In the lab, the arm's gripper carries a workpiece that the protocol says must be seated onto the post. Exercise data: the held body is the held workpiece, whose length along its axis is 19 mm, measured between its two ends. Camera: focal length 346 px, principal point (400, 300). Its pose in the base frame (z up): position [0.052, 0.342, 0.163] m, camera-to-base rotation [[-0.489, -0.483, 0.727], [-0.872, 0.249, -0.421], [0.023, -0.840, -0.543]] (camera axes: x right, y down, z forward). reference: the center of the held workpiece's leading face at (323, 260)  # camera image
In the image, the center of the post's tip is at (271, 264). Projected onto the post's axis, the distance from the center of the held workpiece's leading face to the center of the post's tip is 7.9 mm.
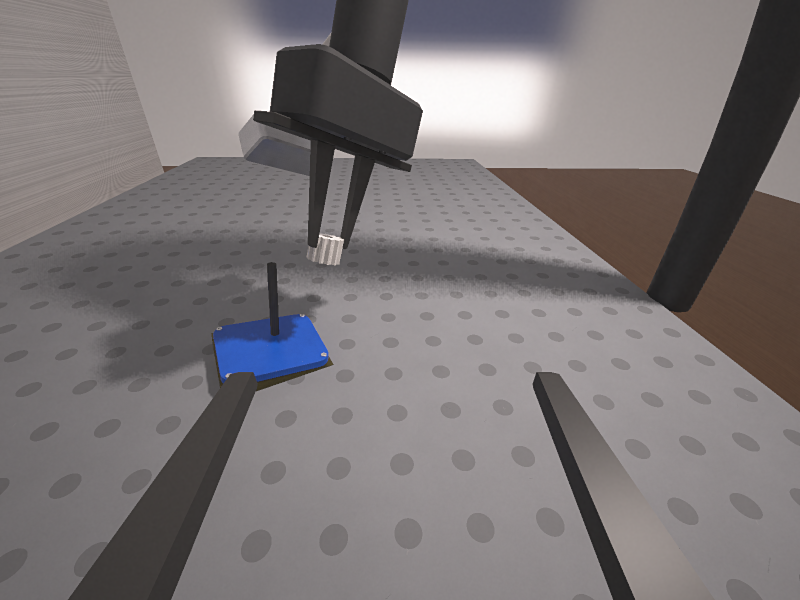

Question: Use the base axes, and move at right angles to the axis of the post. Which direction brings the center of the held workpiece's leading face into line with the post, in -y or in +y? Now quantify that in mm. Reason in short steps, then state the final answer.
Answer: Move right ≈ -38.8 mm, along [-0.26, -0.96, -0.12]
Move away from the camera ≈ 8.6 mm, along [0.97, -0.26, -0.03]
y: -38.8 × -0.96 + 8.6 × -0.26 = 35.0 mm
Answer: 35.0 mm +y

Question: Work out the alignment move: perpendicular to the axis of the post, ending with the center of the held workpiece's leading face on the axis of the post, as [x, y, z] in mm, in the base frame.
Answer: [18.4, 35.0, 4.5]

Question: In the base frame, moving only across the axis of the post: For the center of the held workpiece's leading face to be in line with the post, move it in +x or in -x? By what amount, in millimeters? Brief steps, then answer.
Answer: Move right ≈ -38.8 mm, along [-0.26, -0.96, -0.12]
Move away from the camera ≈ 8.6 mm, along [0.97, -0.26, -0.03]
x: -38.8 × -0.26 + 8.6 × 0.97 = 18.4 mm
Answer: 18.4 mm +x

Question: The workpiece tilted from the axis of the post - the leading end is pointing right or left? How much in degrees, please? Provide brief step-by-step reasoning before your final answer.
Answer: Leading end at (323, 260)
10 mm back along its center line: (325, 248)
If it were straight, that would be at (323, 248)
The difference has a component of 2.0 px right
At about 1.32 px/mm, that's 2.0 / 1.32 = 1.5 mm
Its rear end leans asin(1.5 / 10) = 9° that way, so its leading end points left
Answer: 9° left

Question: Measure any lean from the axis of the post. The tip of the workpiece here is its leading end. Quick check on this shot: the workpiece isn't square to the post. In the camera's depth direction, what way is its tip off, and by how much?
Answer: Toward the camera, 11°

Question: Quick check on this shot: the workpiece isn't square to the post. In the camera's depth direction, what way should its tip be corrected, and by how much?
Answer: Away from the camera, 11°

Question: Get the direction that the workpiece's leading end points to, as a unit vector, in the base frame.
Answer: [-0.13, 0.32, -0.94]

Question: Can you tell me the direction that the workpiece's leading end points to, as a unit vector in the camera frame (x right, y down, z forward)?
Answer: [-0.23, 0.93, 0.28]

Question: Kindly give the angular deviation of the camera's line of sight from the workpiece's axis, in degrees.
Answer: 78

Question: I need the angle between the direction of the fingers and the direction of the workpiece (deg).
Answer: 0
